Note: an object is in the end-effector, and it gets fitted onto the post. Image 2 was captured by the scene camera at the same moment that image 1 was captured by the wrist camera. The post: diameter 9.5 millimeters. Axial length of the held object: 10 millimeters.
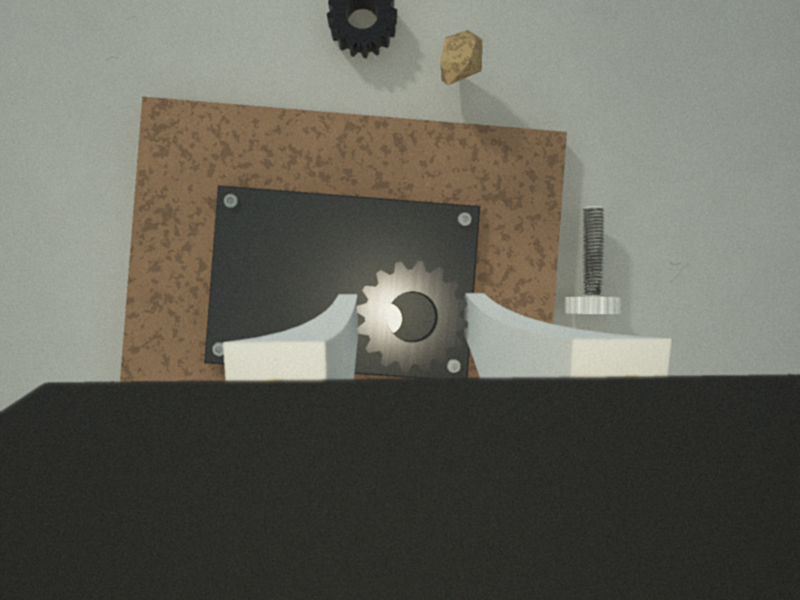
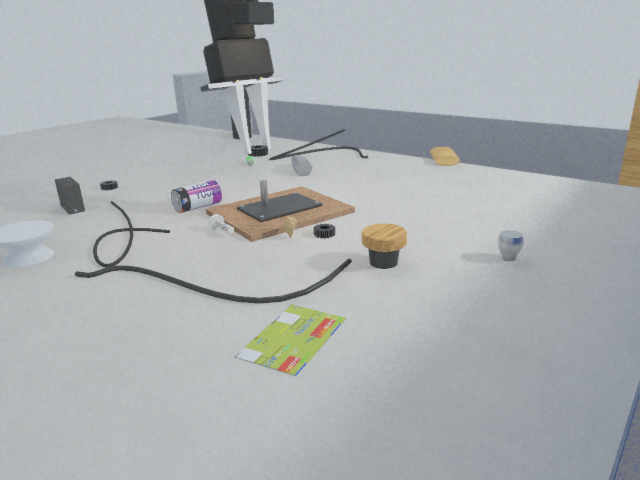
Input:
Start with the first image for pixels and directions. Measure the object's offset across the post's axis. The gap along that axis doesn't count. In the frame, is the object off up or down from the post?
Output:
up
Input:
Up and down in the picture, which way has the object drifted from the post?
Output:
Up
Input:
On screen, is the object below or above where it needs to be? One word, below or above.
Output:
above
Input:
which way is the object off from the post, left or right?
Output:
right
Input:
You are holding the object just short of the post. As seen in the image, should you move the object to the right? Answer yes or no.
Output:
No
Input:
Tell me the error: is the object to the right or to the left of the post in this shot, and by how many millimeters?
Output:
To the right, 5.9 millimeters
